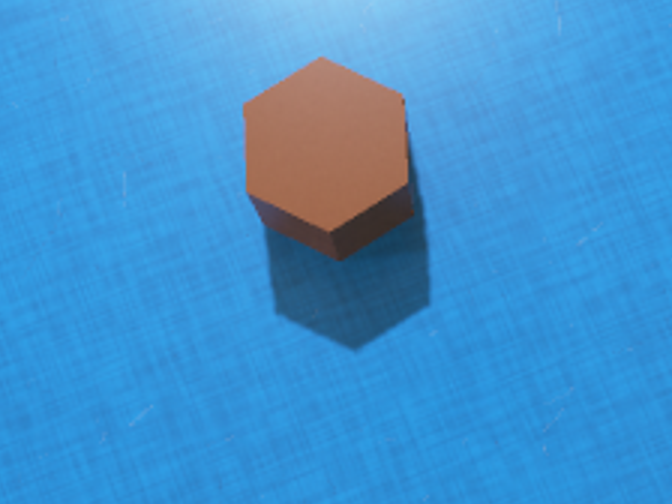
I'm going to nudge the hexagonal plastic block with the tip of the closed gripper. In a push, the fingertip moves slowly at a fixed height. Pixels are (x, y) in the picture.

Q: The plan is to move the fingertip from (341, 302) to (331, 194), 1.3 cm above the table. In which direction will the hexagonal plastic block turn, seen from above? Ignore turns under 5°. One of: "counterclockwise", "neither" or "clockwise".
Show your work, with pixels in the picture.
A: In the picture, it goes mostly up.
The center of mass is at (331, 161).
The push's line passes through the center of mass.
Pushing up, through the center of mass, slides it with almost no turn.
Answer: neither
